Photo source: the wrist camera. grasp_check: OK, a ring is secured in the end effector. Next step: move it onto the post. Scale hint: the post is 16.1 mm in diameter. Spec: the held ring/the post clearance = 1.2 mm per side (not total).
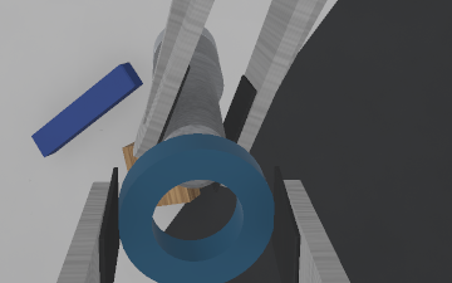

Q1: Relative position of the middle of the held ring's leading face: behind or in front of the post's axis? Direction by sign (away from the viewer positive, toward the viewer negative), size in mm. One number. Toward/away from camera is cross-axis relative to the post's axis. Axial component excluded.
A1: 3

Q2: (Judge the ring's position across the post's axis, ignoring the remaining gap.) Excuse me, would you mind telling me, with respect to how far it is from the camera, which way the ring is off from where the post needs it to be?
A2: Too far from the camera

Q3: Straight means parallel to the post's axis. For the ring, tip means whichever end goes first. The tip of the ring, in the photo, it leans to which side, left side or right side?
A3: left

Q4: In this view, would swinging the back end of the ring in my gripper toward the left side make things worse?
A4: No

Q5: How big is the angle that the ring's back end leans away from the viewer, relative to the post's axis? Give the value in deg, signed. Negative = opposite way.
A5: 0

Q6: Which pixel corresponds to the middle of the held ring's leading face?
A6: [193, 201]

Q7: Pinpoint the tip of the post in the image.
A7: [194, 161]

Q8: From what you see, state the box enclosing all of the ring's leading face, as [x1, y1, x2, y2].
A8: [118, 133, 267, 266]

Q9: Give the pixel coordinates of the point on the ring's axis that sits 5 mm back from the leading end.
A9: [196, 214]

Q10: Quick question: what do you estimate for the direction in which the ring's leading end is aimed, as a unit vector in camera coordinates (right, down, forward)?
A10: [-0.14, -0.27, 0.95]

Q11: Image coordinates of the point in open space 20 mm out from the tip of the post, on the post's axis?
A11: [198, 207]

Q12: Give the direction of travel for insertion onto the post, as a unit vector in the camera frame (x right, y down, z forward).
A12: [-0.06, -0.27, 0.96]

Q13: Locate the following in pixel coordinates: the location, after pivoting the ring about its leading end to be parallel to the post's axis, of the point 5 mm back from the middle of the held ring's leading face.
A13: [194, 214]

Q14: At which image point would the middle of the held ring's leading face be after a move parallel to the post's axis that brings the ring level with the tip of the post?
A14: [191, 172]

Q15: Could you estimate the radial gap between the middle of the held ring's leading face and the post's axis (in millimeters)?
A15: 3 mm
